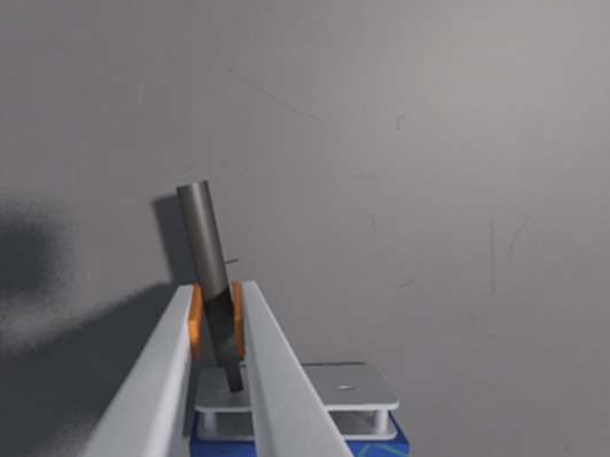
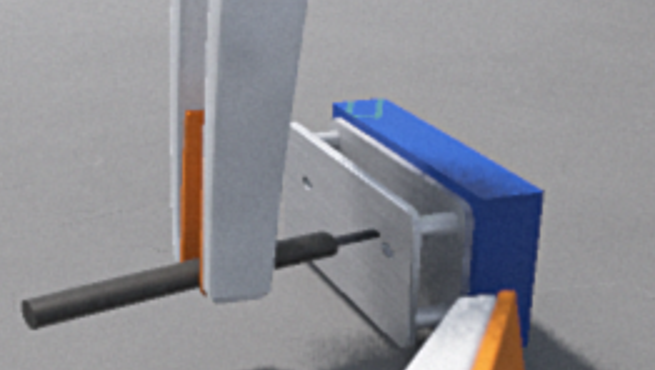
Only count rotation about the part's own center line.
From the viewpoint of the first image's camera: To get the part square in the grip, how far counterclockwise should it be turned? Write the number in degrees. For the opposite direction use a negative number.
-11.3
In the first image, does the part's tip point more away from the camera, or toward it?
away
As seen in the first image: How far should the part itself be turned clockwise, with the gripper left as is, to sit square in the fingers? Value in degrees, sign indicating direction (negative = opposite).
11.3
